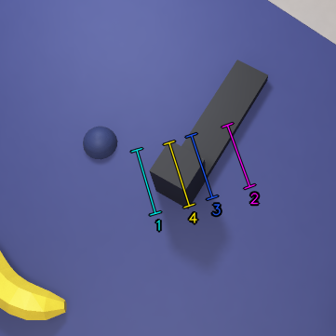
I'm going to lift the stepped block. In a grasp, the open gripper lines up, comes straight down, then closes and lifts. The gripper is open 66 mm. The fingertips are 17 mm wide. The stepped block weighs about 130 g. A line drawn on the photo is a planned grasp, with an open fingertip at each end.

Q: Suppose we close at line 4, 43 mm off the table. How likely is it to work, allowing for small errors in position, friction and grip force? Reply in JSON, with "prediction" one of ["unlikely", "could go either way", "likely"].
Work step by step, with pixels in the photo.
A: Open fingertips: (169, 142) and (189, 205)
Way in: clear.
The fingers overlap it by 20 mm from their tips.
Width at the pads: 51 mm
Once gripped, the pads press on it head-on.
Weight: about 130 g
Center of mass: (198, 149), 36 mm horizontally from the middle of where it's gripped
The pads can hold that.
Answer: {"prediction": "likely"}
